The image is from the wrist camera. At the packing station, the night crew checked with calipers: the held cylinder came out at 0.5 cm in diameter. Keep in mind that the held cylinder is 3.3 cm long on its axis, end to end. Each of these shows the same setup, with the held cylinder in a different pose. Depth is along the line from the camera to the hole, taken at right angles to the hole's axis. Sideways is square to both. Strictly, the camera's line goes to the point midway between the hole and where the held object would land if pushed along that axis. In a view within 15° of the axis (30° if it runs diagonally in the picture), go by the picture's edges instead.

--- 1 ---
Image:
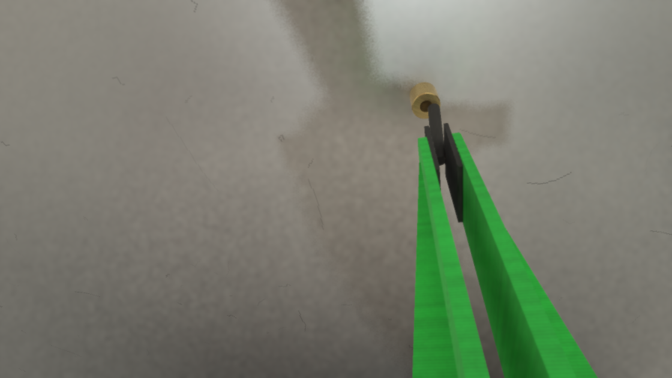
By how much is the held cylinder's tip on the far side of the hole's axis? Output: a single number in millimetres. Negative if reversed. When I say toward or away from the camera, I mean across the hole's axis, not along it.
2

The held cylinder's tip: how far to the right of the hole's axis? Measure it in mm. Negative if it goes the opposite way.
3

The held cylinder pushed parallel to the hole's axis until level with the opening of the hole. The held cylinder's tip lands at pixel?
(433, 107)

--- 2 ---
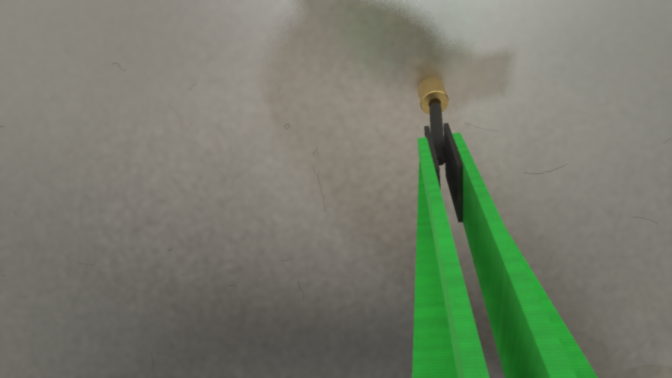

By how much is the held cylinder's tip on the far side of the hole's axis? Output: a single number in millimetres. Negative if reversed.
0

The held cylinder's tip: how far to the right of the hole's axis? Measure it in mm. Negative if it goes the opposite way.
0

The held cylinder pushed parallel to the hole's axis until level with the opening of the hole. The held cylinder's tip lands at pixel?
(434, 103)

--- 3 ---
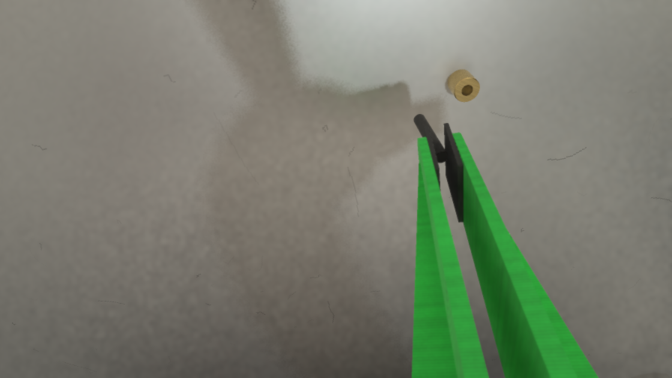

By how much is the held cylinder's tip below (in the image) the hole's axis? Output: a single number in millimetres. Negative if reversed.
6

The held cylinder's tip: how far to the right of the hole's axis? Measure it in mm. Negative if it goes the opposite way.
-26

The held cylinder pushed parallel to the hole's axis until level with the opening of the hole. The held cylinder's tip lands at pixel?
(411, 102)

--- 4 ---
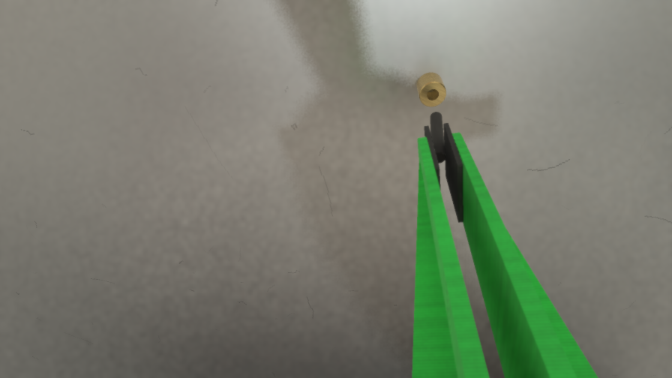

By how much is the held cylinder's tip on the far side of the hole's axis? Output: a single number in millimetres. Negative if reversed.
4

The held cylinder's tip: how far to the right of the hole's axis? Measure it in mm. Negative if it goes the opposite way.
-2

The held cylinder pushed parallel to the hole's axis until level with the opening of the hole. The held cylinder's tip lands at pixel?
(432, 104)

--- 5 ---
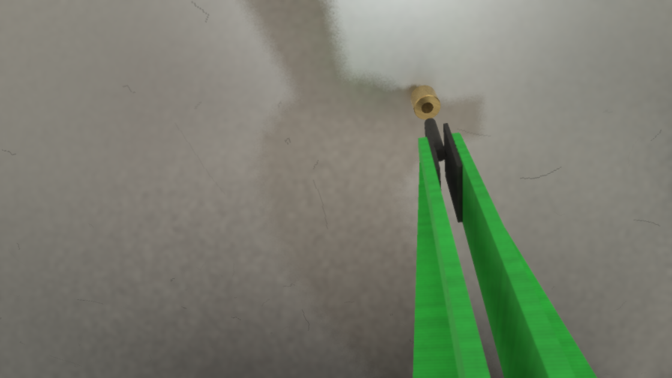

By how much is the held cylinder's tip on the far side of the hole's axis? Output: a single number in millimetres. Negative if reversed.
3

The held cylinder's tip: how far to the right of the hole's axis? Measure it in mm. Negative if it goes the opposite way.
-1

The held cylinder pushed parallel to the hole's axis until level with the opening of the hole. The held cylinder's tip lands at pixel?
(426, 114)

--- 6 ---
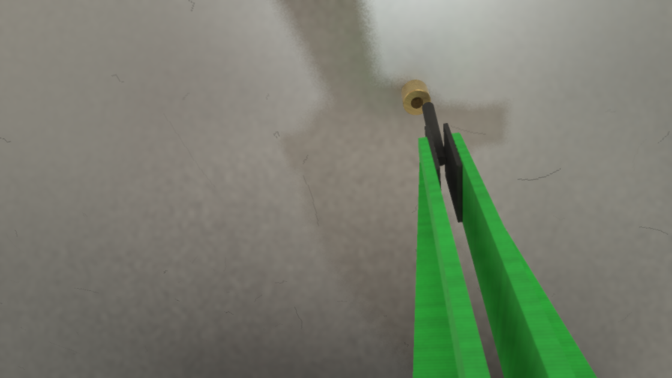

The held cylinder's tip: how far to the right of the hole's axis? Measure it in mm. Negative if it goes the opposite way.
4

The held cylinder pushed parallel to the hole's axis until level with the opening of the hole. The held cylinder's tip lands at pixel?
(426, 101)

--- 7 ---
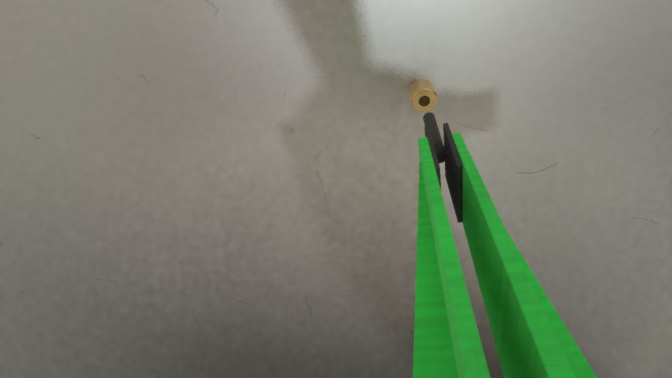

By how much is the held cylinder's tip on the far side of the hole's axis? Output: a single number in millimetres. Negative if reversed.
0

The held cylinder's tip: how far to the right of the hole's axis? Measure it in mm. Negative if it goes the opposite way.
0

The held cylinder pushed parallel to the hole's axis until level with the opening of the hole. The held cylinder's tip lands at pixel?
(424, 101)

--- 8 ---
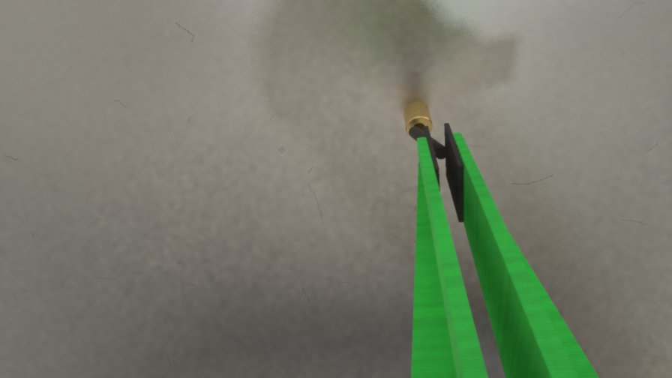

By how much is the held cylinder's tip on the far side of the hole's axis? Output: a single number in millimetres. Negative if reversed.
-1

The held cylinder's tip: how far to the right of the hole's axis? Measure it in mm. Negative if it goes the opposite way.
-3

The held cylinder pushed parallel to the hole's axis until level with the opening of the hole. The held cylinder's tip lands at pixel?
(413, 127)
